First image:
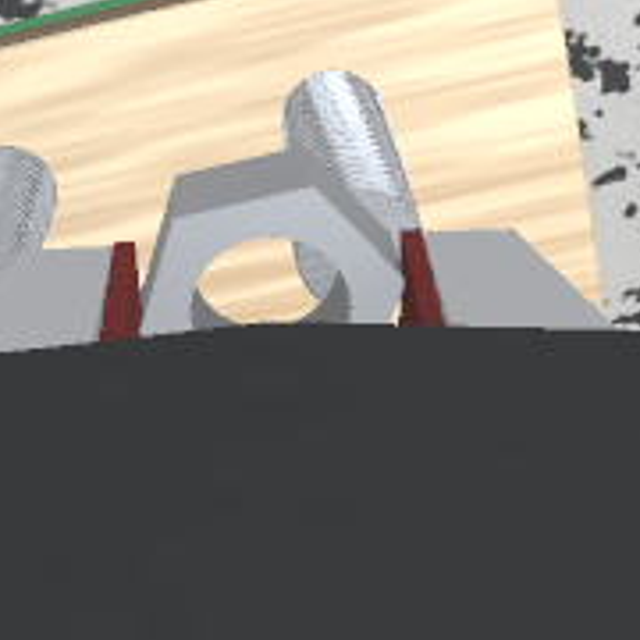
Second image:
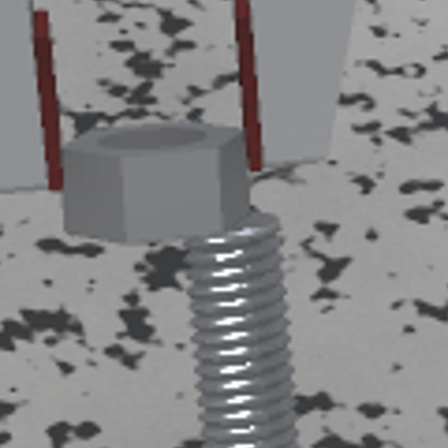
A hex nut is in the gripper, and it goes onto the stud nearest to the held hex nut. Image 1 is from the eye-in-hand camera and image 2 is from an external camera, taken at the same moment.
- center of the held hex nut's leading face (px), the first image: (265,260)
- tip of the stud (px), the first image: (361,255)
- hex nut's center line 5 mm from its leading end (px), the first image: (268,289)
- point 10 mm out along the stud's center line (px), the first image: (373,315)
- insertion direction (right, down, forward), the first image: [-0.03, -0.39, 0.92]
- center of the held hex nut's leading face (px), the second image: (158,224)
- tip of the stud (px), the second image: (230,222)
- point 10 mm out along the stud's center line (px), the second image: (221,120)
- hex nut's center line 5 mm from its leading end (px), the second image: (154,174)
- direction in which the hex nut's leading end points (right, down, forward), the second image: [0.07, 0.96, 0.26]
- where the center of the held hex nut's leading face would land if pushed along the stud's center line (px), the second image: (158,228)
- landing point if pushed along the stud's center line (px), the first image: (264,258)
